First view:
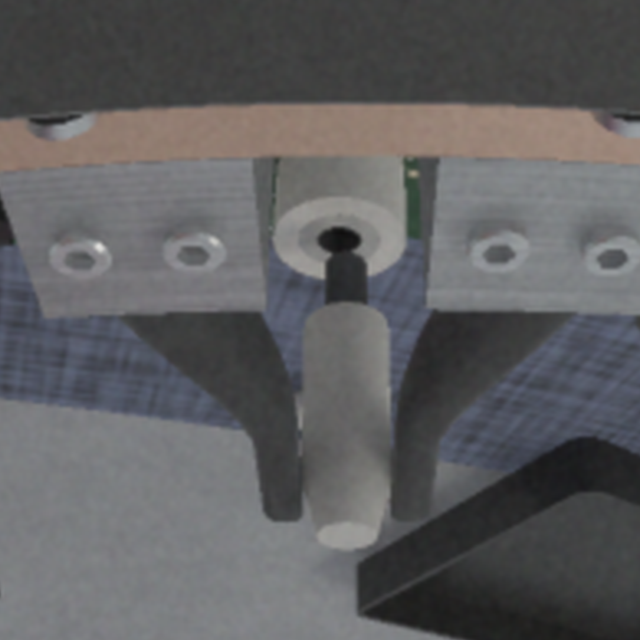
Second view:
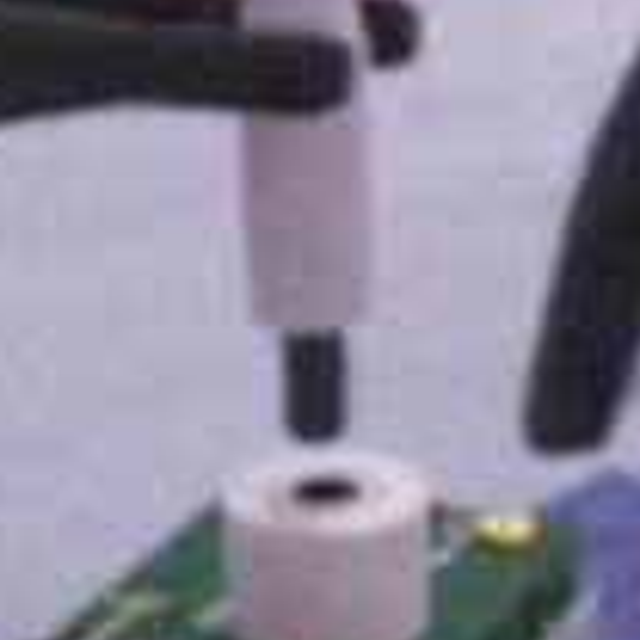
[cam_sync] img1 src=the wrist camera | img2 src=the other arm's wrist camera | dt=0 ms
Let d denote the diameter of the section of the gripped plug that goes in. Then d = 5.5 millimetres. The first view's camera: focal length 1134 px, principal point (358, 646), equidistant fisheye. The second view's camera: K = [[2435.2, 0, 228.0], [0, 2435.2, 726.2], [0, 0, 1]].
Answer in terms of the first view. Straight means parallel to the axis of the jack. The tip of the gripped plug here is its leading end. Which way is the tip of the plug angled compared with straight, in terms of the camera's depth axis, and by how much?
Away from the camera, 2°

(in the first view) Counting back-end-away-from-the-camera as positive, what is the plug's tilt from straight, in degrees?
-2 degrees

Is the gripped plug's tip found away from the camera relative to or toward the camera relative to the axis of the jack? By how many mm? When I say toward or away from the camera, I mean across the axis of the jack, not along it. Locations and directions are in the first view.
1.1 mm toward

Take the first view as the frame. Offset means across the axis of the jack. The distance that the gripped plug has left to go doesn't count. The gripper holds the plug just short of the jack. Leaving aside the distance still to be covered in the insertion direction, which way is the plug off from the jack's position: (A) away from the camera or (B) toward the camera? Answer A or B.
B

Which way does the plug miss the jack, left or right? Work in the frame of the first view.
right

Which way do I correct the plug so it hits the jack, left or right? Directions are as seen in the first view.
left

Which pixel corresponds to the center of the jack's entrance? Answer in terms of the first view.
(339, 240)

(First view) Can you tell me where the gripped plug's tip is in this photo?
(346, 260)

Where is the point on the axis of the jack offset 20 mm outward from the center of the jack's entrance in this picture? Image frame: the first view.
(337, 365)

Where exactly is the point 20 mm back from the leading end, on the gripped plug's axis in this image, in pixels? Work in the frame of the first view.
(346, 388)

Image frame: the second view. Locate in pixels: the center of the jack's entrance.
(325, 491)

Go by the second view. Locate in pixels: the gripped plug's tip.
(317, 437)

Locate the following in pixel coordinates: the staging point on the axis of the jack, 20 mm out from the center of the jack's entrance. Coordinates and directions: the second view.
(322, 263)

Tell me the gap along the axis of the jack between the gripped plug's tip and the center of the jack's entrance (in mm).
4.4

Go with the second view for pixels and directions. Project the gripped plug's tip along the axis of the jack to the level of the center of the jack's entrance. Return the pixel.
(318, 485)

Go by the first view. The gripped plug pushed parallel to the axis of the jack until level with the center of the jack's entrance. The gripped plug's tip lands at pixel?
(346, 235)
